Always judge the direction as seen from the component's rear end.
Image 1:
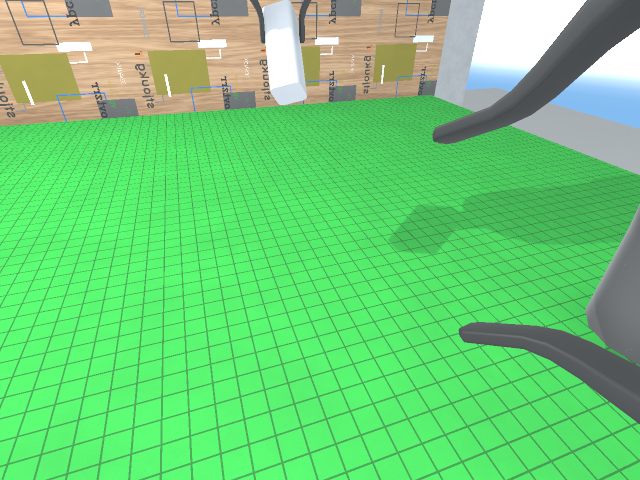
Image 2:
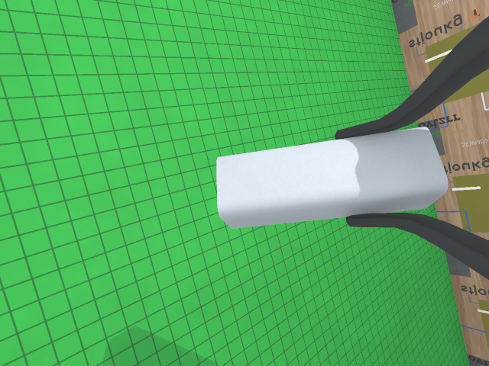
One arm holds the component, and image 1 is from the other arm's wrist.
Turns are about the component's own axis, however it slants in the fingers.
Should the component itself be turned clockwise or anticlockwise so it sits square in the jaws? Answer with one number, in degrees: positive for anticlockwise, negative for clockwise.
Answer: 22
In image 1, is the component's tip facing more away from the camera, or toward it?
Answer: toward
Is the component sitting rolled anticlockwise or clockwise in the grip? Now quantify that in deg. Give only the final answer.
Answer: 22° clockwise
